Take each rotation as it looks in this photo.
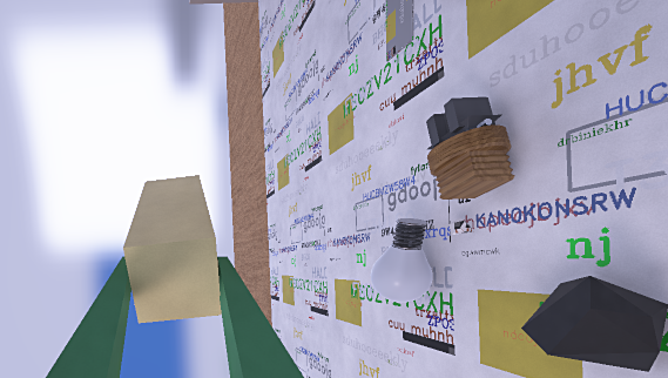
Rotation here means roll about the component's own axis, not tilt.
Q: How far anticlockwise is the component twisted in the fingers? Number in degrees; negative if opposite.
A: 7
